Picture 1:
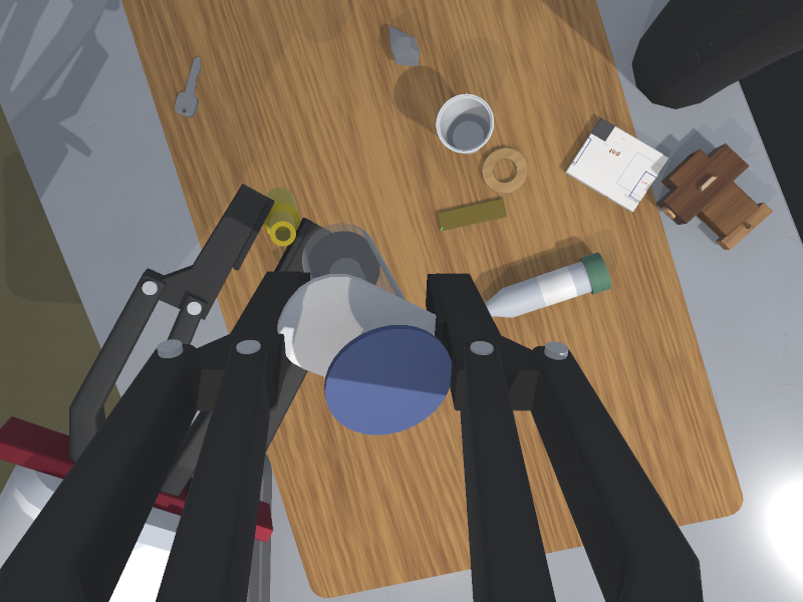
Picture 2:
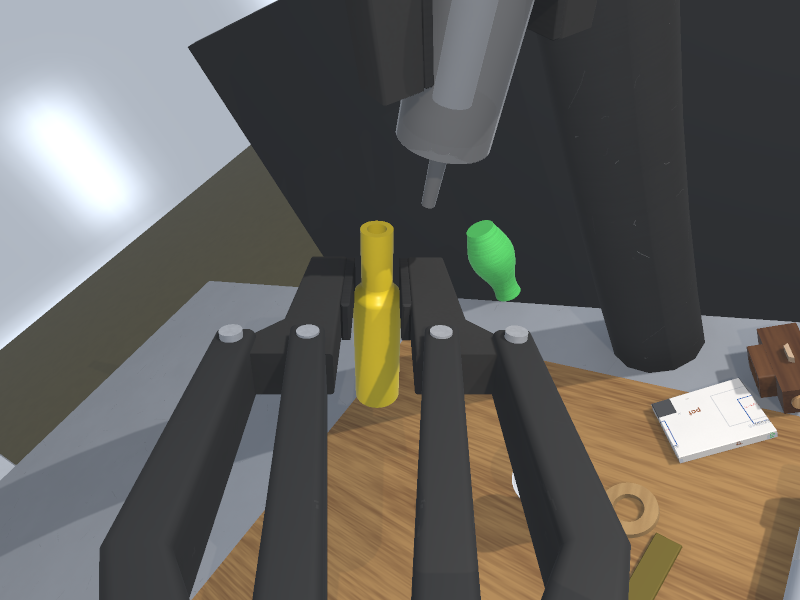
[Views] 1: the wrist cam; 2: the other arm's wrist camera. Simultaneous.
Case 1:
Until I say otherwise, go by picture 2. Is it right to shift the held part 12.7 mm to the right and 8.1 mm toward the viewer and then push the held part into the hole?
No. That move goes the wrong way. Swing the held part's back end 7.8 degrees to the left and 6.5 degrees away from the viewer, pivoting on its tip. Shift the held part 12.7 mm to the left and 8.1 mm toward the viewer. Then guide it straight in.

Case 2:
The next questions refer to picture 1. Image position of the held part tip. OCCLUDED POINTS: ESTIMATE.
[330, 234]

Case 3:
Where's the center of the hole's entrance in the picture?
[283, 233]

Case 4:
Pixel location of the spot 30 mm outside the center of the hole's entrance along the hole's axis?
[285, 257]

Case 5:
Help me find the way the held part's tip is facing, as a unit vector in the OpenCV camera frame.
[-0.26, -0.48, 0.84]

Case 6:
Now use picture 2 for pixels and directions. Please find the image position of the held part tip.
[428, 204]

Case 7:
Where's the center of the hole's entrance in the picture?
[376, 228]

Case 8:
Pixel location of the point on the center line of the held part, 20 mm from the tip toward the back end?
[444, 132]

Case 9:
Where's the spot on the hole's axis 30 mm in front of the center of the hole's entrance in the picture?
[376, 106]

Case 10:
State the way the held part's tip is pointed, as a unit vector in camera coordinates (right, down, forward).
[-0.16, 0.72, 0.68]

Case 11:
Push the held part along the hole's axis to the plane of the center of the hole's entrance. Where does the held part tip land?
[427, 214]

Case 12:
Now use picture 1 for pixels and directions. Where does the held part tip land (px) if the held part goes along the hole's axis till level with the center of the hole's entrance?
[329, 232]
